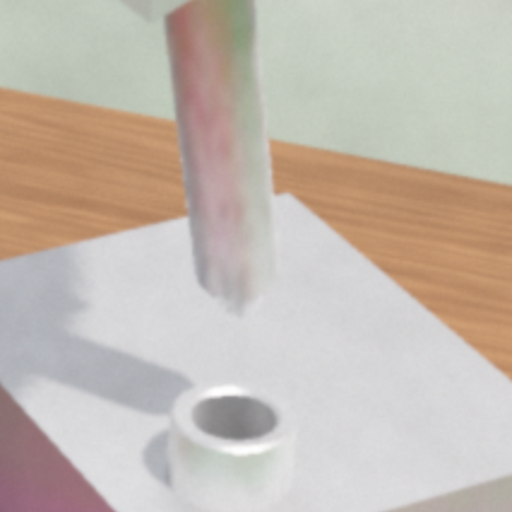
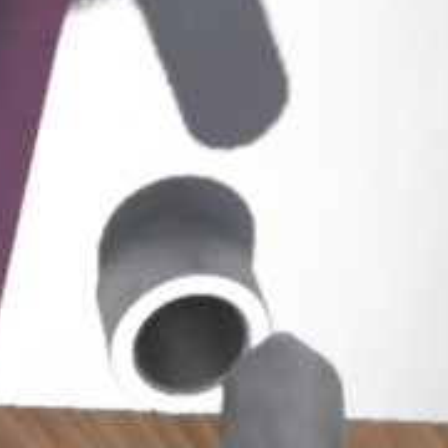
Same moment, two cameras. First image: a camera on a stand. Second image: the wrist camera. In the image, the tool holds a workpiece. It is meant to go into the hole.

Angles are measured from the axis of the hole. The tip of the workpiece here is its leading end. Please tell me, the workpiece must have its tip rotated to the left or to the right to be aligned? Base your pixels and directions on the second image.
To the left.
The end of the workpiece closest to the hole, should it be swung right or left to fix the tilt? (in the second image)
It should be swung left.
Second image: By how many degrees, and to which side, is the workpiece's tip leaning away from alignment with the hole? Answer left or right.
12 degrees, right
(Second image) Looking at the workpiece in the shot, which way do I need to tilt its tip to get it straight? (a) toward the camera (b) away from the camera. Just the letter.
a
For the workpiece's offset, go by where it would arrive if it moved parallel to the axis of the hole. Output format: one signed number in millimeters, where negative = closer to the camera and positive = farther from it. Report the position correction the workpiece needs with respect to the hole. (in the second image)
4.5
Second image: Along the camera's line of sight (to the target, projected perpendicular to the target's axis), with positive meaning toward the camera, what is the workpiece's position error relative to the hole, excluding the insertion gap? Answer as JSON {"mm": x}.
{"mm": 4.5}
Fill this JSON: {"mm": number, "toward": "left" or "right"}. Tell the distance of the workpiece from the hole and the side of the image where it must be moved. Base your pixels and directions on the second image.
{"mm": 7.9, "toward": "left"}
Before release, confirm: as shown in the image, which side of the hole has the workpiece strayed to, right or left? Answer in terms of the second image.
Right
